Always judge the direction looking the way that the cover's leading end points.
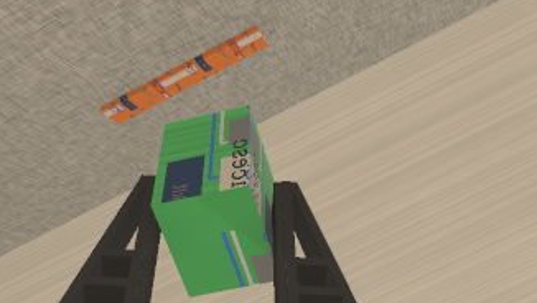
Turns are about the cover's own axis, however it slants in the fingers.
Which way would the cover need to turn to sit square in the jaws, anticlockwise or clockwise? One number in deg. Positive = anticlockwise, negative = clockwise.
-18
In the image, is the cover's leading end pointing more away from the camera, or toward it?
away
